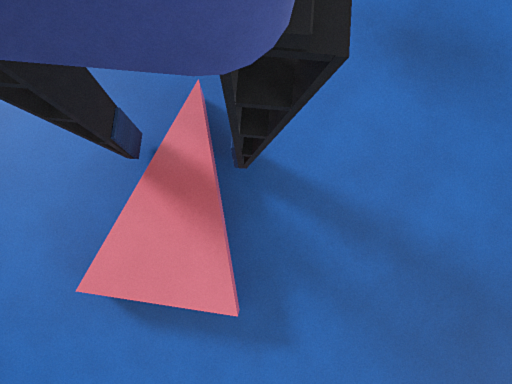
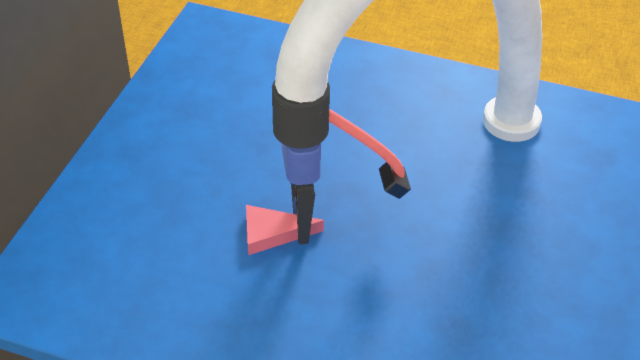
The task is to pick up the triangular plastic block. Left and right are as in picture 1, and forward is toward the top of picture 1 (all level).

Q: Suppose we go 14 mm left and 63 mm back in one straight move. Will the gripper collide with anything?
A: Yes.
